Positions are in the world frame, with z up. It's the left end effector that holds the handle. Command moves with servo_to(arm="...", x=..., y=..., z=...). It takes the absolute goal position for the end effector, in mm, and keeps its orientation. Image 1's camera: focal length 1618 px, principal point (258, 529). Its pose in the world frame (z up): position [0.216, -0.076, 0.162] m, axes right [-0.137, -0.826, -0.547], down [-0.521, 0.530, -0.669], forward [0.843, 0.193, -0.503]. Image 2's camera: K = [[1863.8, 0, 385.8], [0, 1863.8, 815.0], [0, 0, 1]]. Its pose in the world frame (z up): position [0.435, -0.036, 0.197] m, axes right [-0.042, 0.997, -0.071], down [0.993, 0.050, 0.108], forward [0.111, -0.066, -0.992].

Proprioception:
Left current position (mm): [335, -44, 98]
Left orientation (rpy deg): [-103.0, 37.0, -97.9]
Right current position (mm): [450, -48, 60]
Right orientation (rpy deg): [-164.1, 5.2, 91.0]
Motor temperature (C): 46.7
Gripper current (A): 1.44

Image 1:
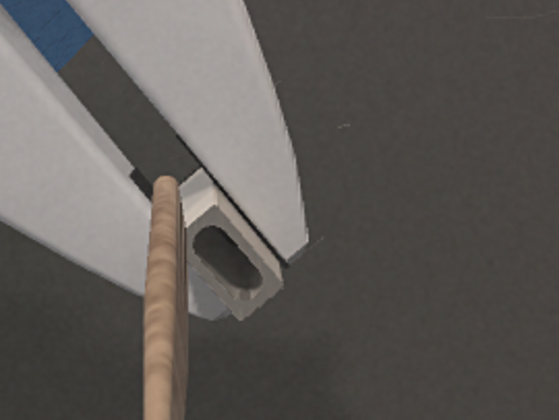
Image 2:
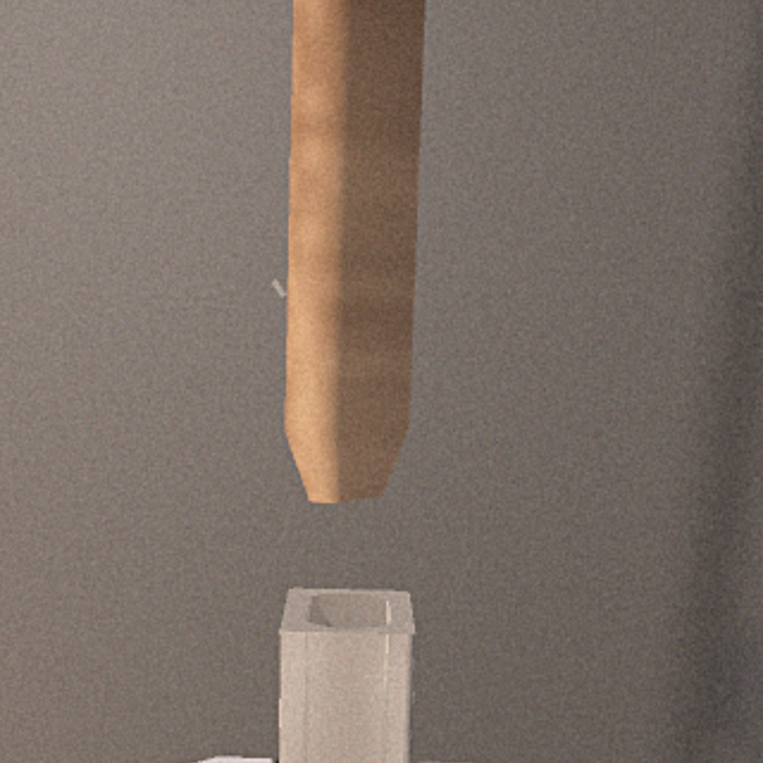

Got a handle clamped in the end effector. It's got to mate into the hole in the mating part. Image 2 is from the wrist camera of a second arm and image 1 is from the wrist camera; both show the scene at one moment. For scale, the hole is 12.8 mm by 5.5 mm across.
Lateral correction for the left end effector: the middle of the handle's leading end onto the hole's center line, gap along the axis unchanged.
servo_to(arm="left", x=333, y=-45, z=85)
